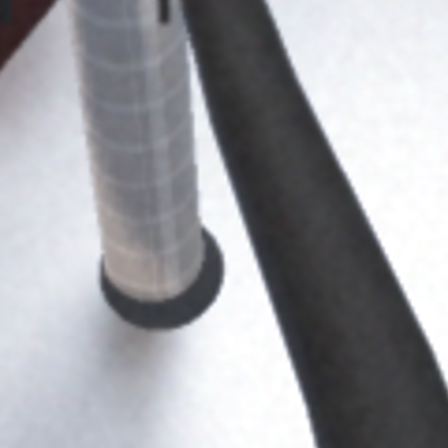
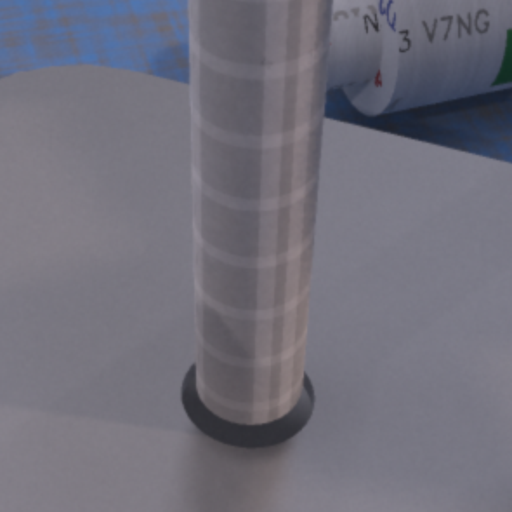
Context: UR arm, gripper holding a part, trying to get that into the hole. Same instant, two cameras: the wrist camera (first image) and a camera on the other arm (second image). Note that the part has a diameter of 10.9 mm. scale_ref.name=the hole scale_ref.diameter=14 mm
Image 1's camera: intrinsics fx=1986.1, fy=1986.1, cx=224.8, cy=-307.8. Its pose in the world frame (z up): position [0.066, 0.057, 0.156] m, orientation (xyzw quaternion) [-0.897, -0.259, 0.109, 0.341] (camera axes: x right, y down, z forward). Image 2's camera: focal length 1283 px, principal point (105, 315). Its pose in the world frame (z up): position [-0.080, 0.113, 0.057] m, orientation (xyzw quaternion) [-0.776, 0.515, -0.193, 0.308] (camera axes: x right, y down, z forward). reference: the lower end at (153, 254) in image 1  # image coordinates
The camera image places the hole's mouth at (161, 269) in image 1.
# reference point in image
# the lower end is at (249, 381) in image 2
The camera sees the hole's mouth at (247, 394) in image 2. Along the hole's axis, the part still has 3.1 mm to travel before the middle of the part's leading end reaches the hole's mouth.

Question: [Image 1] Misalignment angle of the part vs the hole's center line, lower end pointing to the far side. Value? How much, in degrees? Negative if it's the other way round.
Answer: -3
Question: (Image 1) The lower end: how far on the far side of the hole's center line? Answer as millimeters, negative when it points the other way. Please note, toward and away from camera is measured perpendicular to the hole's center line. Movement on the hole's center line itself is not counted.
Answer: 0.3
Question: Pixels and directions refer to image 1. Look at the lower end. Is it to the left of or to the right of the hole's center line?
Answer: Left
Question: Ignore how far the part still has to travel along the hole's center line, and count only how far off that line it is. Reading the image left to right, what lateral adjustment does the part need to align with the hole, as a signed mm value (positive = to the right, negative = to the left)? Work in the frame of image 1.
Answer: +0.8 mm
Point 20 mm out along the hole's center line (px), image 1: (153, 181)
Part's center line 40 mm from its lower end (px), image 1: (130, 42)
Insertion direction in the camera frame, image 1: [0.02, 0.67, 0.74]
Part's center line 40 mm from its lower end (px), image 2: (258, 67)
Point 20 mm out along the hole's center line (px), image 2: (261, 259)
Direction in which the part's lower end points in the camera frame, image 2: [0.06, 0.66, 0.75]
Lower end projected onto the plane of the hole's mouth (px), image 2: (247, 400)
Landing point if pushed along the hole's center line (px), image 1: (154, 267)
